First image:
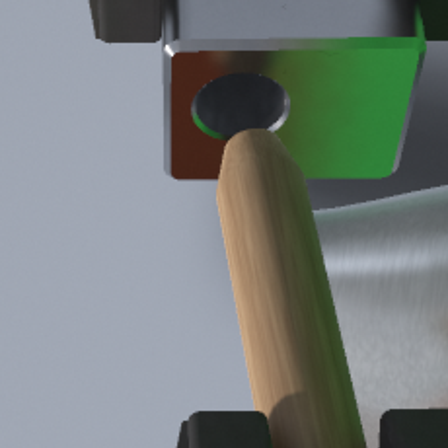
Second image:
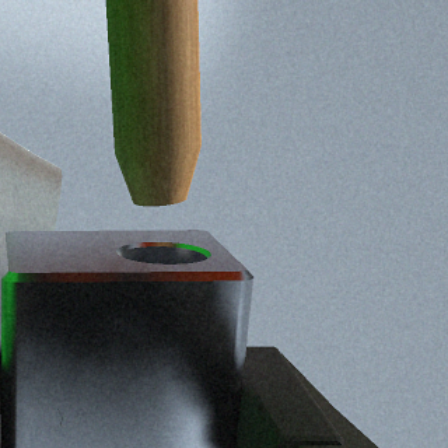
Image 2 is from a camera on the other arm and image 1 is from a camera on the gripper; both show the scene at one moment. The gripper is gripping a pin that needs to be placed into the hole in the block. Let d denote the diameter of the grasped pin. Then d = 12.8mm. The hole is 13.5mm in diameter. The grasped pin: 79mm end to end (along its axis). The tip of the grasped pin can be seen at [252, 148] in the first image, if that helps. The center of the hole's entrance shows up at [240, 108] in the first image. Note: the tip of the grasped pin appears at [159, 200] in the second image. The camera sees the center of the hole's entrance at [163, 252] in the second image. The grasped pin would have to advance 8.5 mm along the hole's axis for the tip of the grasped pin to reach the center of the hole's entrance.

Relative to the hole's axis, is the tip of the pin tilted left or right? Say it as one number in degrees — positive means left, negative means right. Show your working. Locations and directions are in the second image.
Tip at [159, 200]
20 mm back along its center line: [154, 63]
If it were straight, that would be at [168, 62]
The difference has a component of 14.6 px left
At about 7.01 px/mm, that's 14.6 / 7.01 = 2.1 mm
Its rear end leans asin(2.1 / 20) = 6° that way, so its tip points right
Final answer: -6
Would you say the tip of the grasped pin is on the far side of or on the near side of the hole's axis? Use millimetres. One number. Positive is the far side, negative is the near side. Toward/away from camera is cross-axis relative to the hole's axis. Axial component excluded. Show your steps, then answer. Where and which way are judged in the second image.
The second image: tip at [159, 200], hole at [163, 252]
The first image: tip at [252, 148], hole at [240, 108]
Let g be the gap along the axis, d the offset away from the second image's camera, and s the offset to the right in the second image
s ≈ -1.1 mm
In the second image it looks 8.0 mm out along the axis: 0.97 g + 0.24 d = 8.0
In the first image it looks 5.7 mm out along the axis: 0.73 g + 0.65 d - 0.19 s = 5.7
Solving: g = 8.5 mm, d = -1.1 mm
Final answer: -1.1
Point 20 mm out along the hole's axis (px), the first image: [246, 215]
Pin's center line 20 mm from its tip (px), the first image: [274, 258]
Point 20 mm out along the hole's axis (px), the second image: [172, 121]
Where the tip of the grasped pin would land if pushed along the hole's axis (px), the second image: [156, 254]
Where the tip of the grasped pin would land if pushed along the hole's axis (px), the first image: [249, 104]
